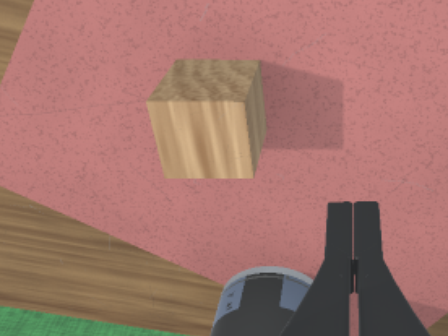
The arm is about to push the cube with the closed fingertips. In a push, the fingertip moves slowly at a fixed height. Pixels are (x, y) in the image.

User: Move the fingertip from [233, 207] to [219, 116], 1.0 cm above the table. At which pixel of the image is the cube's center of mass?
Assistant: [213, 117]

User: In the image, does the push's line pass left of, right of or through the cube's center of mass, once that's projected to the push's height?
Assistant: Through it

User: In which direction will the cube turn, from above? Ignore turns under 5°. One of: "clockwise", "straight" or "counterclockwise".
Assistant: straight
